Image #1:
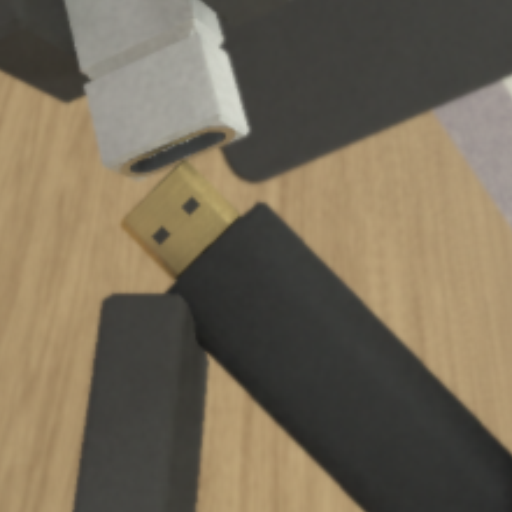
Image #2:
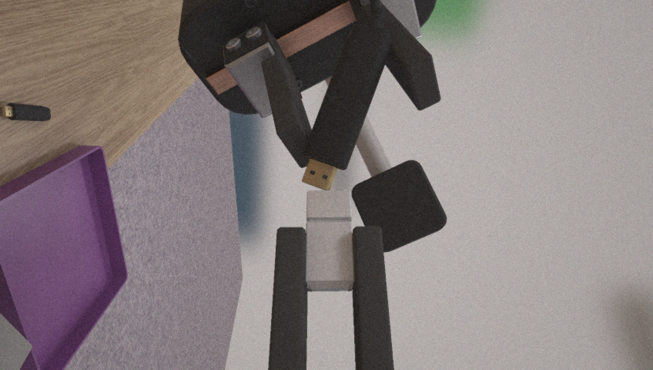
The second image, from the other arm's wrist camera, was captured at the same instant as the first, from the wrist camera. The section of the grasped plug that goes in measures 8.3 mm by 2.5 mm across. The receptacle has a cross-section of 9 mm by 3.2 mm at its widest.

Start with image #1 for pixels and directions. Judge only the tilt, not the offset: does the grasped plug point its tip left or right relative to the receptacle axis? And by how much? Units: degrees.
Left, 30°

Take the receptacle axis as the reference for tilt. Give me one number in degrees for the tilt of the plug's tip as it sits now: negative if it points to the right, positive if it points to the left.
+30°

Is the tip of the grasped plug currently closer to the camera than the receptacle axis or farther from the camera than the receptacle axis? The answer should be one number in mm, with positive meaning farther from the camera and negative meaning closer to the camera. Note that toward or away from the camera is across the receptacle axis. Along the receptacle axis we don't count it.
2

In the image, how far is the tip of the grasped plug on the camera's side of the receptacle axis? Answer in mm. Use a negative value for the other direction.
-2

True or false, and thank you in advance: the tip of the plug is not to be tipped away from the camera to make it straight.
False
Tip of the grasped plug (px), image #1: [151, 191]
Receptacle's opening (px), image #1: [177, 152]
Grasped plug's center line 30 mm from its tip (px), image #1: [394, 438]
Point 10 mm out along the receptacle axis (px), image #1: [205, 261]
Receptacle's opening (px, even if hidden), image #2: [328, 194]
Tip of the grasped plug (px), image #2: [315, 186]
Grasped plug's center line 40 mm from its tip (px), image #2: [365, 51]
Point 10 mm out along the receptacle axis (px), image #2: [328, 163]
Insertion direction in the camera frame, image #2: [0.01, 0.87, -0.49]
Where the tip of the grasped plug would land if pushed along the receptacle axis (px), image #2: [315, 193]
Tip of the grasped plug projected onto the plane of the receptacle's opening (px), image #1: [146, 170]

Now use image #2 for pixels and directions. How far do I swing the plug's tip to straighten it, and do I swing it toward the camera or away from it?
27°, toward the camera
